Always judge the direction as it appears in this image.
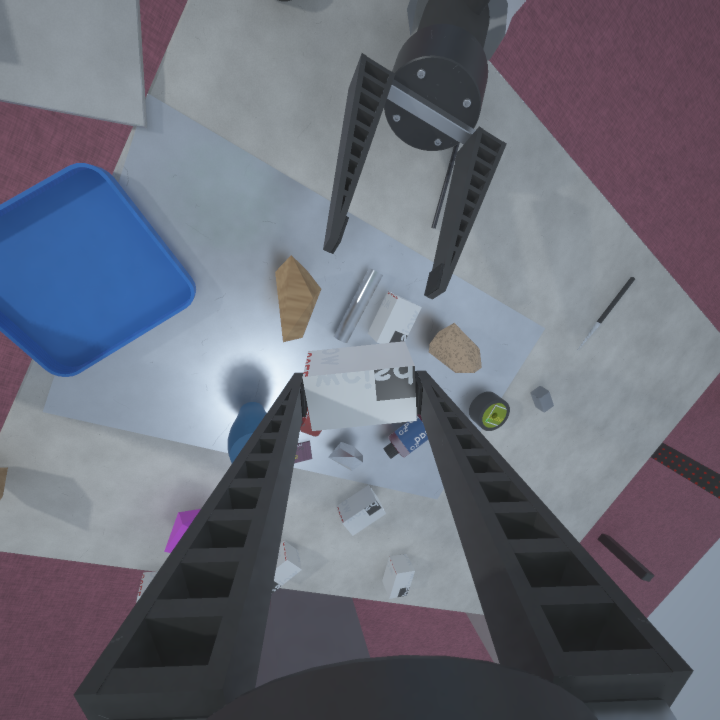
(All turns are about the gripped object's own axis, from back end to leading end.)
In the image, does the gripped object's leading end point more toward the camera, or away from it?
Away
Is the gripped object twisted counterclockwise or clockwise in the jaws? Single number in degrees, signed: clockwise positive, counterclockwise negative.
-5.4
